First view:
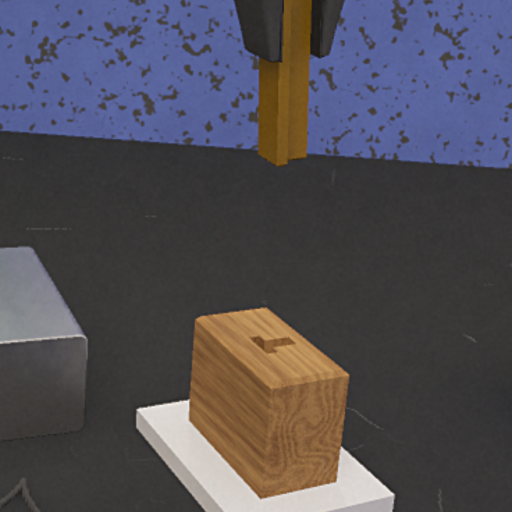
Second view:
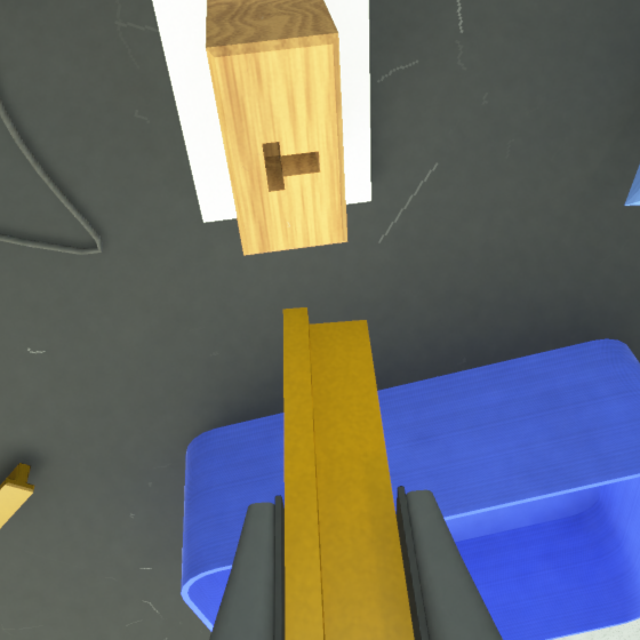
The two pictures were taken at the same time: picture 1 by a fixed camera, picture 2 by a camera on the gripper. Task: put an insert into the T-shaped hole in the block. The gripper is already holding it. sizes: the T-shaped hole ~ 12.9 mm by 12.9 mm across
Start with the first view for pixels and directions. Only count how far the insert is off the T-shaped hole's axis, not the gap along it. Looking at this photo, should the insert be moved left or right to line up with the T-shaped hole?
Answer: It should be moved right.

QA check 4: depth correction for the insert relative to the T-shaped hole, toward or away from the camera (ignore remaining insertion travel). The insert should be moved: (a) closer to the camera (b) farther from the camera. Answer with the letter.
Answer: a

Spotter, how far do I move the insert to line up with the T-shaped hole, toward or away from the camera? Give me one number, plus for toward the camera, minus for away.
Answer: +3.8 mm

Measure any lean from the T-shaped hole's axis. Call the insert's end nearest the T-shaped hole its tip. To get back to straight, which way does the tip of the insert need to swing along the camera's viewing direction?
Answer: Toward the camera

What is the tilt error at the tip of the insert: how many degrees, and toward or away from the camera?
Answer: 3° away from the camera

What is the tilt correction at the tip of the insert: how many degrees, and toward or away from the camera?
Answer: 3° toward the camera

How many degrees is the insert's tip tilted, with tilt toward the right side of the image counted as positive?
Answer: 4°

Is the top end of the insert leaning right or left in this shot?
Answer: Left.

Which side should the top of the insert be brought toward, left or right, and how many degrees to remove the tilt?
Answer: Right, 4°
